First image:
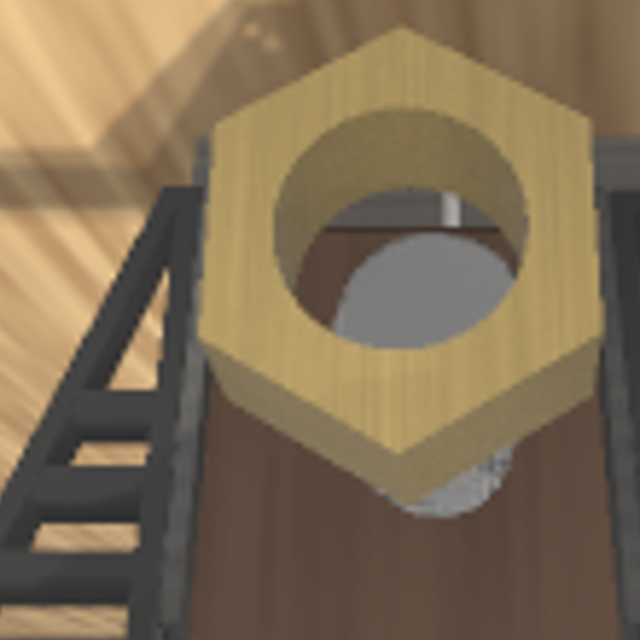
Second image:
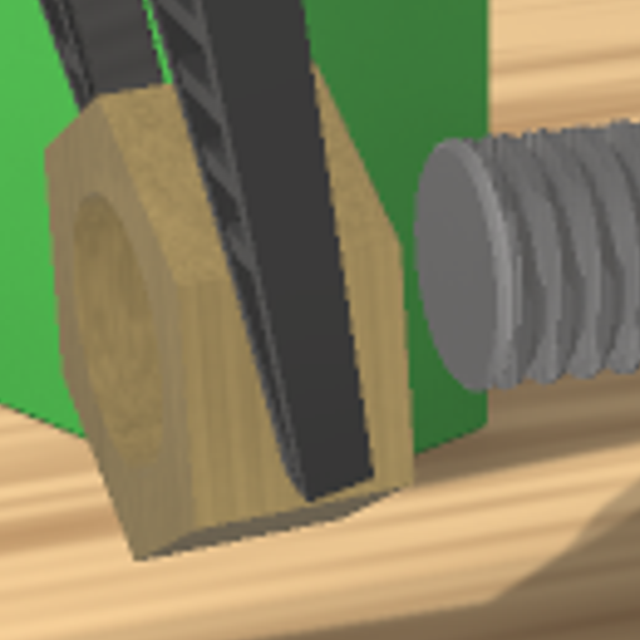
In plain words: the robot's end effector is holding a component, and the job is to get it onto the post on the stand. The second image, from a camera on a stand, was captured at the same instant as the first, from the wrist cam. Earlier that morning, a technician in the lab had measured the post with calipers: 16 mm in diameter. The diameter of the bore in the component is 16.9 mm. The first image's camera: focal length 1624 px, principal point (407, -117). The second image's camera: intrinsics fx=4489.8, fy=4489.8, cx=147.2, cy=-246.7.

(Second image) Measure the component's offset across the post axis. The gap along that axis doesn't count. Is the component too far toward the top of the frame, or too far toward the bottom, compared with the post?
Too far toward the bottom

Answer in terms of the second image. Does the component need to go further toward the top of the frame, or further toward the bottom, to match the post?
Further toward the top

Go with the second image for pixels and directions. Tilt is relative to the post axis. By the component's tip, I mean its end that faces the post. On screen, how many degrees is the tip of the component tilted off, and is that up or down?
4°, up

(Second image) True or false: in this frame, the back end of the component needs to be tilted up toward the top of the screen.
True

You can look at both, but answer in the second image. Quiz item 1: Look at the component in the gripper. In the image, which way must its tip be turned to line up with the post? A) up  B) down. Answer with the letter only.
B

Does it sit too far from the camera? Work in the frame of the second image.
No.
